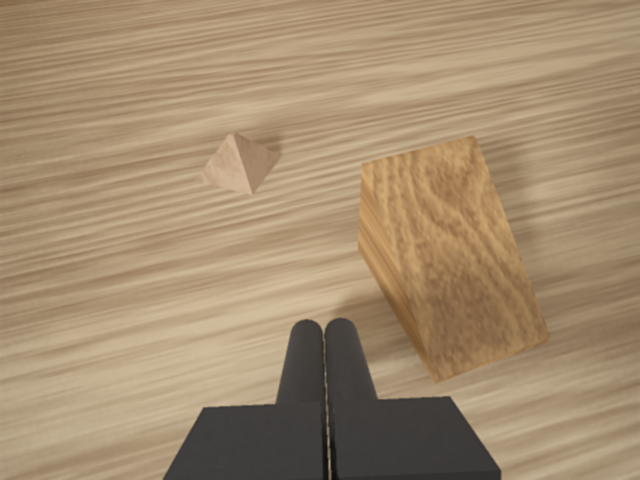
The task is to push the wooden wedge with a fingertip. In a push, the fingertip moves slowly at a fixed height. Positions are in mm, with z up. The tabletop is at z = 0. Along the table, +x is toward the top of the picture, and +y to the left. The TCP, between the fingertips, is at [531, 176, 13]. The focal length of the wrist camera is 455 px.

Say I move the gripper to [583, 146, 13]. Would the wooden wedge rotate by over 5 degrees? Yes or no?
Yes

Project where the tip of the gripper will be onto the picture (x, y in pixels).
[394, 237]

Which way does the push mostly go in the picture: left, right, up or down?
up

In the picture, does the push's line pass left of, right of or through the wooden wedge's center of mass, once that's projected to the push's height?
Left of it

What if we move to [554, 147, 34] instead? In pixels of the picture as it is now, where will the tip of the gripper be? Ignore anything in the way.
[404, 256]

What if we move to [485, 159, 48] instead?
[398, 451]
